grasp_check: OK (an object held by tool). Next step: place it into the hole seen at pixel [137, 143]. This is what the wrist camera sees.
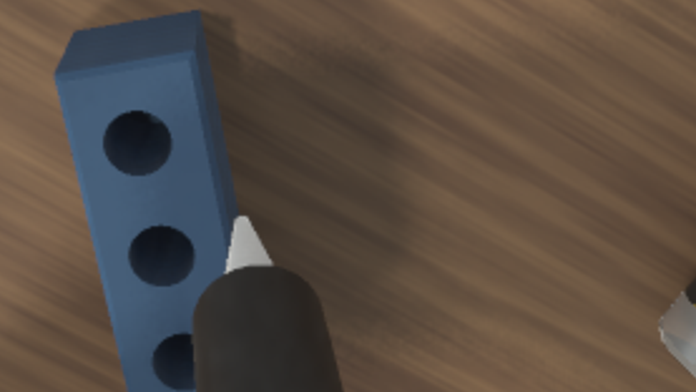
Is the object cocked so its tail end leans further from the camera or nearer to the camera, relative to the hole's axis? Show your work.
Tip at (241, 222)
30 mm back along its center line: (258, 325)
If it were straight, that would be at (242, 313)
The difference has a component of 10.8 px further from the camera
At about 7.14 px/mm, that's 10.8 / 7.14 = 1.5 mm
Its tail end leans asin(1.5 / 30) = 3° that way, so its tip points nearer to the camera
So: Further
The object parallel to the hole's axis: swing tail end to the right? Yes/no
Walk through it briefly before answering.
Tip at (241, 222)
30 mm back along its center line: (258, 325)
If it were straight, that would be at (242, 313)
The difference has a component of 17.3 px to the right
At about 7.9 px/mm, that's 17.3 / 7.9 = 2.2 mm
Its tail end leans asin(2.2 / 30) = 4° that way, so its tip points to the left
So: No
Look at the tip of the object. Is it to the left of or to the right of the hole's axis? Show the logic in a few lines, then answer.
Tip at (241, 222), hole at (137, 143)
Gap along the axis ≈ 31.2 mm
Pushed straight in, it lands at (241, 151)
Its miss has a component of 104.2 px to the right
Scale that way ≈ 5.9 px/mm
Offset = 104.2 / 5.9 = 17.7 mm
So: Right
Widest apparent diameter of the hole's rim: 69 px
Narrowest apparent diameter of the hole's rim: 65 px
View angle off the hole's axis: 20°
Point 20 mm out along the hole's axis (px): (128, 185)
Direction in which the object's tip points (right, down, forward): [-0.07, -0.39, 0.92]
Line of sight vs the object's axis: 26°
